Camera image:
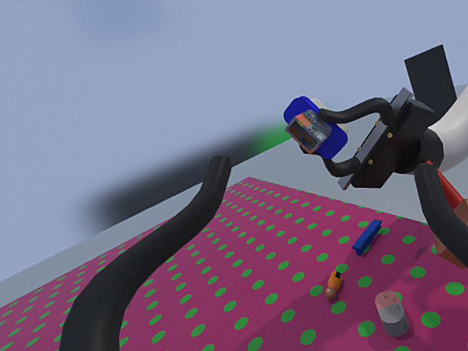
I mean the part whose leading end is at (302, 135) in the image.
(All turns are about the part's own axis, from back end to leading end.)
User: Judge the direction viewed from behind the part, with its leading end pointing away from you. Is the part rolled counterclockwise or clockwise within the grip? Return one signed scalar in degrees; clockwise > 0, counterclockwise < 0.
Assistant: -10

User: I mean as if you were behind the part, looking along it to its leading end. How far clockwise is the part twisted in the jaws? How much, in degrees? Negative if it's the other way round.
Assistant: -10
